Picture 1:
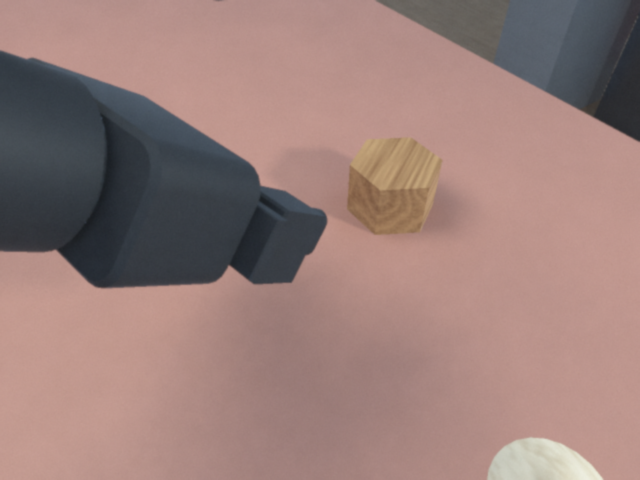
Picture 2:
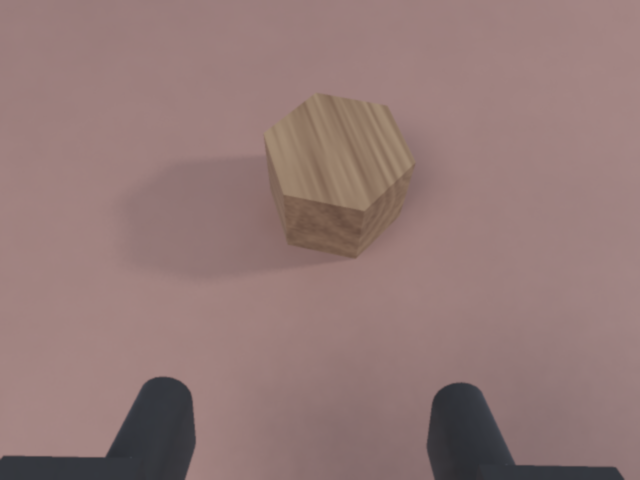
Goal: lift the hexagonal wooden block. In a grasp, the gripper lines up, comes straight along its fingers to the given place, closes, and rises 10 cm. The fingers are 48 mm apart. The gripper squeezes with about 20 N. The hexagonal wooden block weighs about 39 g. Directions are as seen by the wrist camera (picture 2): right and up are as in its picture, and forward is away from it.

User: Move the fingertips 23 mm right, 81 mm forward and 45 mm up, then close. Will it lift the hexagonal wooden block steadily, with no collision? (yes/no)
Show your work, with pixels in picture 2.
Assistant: Open fingertips: (311, 218) and (441, 220)
Their height above the table: 14 mm
Way in: a finger hits the hexagonal wooden block at (300, 204).
Answer: no

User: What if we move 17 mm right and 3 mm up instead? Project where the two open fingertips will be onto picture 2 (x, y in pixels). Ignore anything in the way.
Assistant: (277, 404) and (510, 409)
